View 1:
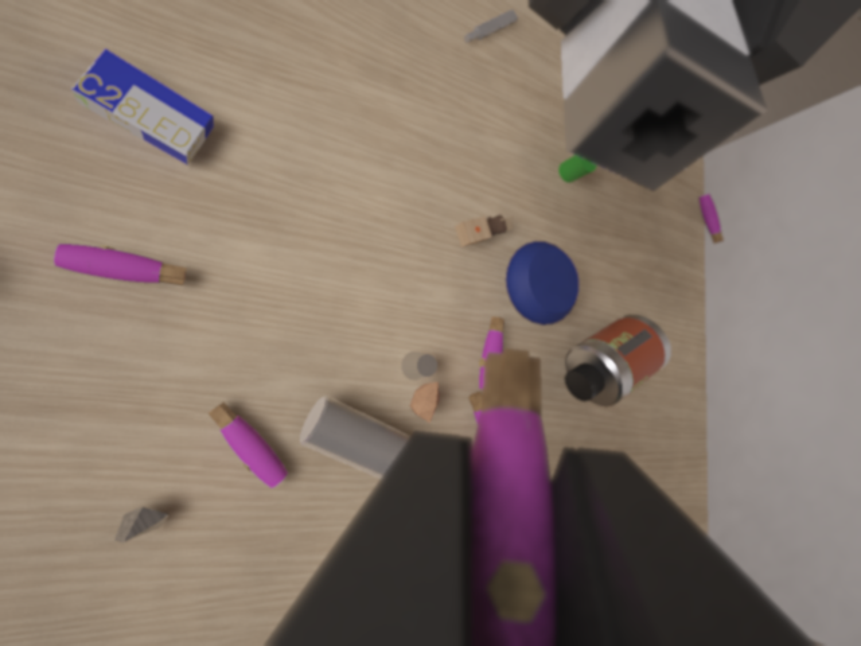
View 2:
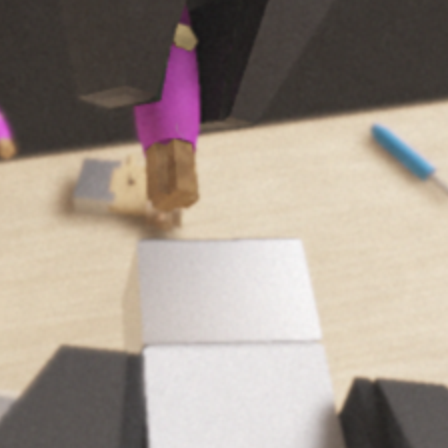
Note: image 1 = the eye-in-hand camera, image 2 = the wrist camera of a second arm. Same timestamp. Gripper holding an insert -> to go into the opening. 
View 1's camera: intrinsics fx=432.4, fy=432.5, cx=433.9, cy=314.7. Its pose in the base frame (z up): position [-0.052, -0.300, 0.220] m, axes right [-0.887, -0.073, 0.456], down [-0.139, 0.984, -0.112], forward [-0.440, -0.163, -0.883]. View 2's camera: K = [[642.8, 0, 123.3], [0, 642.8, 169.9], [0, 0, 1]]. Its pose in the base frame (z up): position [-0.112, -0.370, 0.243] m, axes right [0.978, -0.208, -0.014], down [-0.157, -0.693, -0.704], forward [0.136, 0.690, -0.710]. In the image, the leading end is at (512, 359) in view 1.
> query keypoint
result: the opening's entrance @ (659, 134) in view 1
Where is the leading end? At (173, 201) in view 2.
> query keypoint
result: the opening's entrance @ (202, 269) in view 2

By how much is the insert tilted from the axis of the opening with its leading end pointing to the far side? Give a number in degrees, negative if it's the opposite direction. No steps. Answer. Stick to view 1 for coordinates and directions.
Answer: 2
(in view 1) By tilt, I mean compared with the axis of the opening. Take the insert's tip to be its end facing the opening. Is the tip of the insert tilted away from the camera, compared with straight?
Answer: Yes
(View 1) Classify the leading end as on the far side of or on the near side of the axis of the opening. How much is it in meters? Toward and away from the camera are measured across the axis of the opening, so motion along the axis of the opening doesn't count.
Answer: 0.0171 m to the far side
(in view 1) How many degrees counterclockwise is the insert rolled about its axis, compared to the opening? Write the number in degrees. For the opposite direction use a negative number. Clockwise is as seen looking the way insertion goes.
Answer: 23
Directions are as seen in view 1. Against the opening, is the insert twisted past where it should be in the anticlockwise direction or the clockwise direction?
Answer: anticlockwise
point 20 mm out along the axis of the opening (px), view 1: (683, 274)
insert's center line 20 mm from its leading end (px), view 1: (508, 504)
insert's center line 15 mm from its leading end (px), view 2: (167, 121)
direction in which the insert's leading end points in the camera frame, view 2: [0.03, 0.87, -0.49]
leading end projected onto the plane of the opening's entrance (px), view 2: (188, 342)
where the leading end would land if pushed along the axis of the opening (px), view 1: (515, 235)
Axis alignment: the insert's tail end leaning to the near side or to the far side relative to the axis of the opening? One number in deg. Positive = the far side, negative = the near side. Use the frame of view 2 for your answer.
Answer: -1
